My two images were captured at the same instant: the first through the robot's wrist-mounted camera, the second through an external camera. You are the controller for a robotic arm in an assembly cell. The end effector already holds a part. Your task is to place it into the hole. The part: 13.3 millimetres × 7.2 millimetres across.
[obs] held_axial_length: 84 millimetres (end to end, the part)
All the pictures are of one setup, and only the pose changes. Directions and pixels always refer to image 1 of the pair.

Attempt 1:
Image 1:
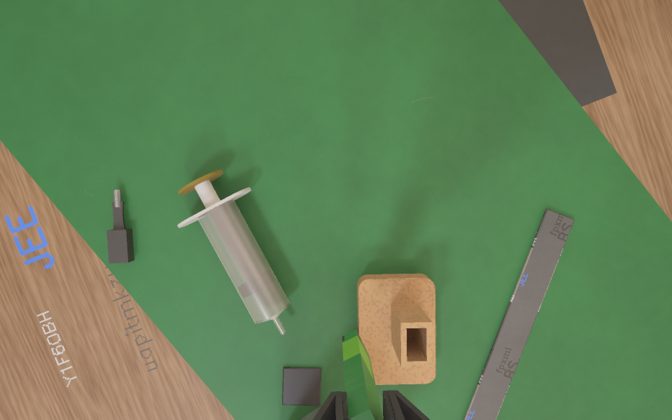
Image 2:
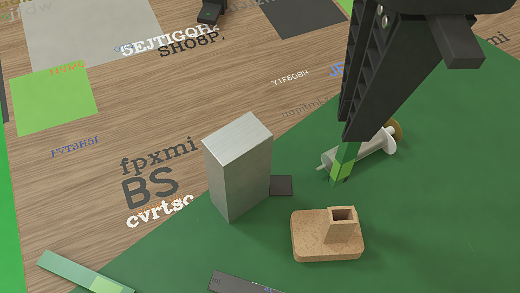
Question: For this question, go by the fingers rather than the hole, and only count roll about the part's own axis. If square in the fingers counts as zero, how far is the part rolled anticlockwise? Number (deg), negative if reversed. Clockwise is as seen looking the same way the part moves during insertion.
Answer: 25.1

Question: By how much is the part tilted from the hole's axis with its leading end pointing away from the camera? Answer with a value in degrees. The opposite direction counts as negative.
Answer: 0.0

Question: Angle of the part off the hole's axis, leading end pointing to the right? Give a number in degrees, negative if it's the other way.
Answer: 0.1

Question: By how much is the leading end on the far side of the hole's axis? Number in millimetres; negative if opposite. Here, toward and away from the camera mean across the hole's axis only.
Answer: -9.2

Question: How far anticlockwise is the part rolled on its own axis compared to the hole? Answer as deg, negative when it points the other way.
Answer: 25.1

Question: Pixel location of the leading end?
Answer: (355,346)

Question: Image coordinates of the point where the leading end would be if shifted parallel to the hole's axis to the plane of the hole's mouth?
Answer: (355,344)

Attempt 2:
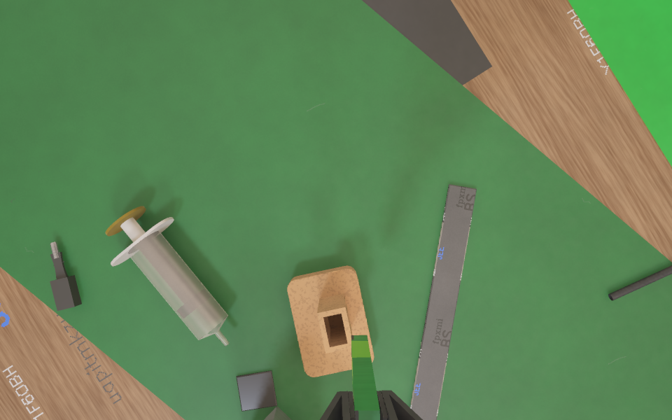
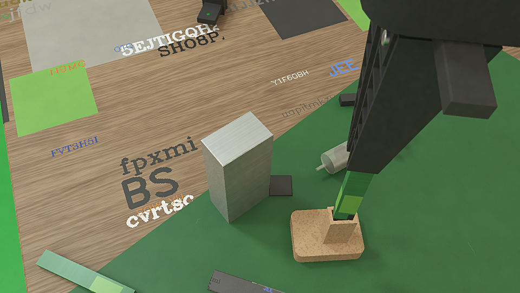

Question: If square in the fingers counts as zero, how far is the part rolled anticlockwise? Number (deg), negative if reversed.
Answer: 0.0

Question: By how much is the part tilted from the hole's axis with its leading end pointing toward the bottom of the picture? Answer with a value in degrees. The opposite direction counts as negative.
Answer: -0.1

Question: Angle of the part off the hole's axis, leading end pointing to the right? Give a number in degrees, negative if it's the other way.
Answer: 1.2

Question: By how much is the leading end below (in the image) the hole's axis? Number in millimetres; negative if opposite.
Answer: 3.4

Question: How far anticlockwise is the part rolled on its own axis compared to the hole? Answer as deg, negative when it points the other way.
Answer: -10.9

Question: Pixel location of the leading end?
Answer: (359,349)

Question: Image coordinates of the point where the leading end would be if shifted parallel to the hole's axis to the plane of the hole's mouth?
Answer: (357,337)
